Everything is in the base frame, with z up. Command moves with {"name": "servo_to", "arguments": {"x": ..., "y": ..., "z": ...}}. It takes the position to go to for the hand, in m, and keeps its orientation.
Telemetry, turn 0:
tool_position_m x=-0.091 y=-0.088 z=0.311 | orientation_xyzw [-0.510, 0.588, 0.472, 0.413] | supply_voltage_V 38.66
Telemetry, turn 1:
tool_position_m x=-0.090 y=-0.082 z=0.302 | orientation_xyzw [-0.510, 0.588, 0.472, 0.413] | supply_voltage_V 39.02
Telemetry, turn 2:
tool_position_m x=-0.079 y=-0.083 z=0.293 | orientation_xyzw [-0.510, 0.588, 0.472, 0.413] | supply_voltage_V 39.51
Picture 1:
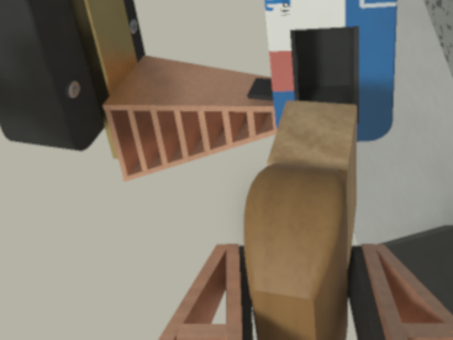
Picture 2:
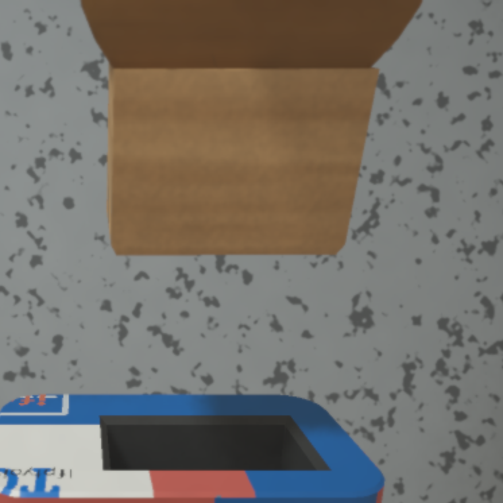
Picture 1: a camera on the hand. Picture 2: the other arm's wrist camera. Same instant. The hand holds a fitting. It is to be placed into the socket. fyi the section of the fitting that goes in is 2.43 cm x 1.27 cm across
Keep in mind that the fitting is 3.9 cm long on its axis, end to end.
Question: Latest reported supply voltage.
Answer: 39.51 V
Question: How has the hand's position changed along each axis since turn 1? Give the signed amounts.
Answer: x=0.011 y=-0.001 z=-0.009
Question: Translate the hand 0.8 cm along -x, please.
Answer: {"name": "servo_to", "arguments": {"x": -0.087, "y": -0.083, "z": 0.293}}
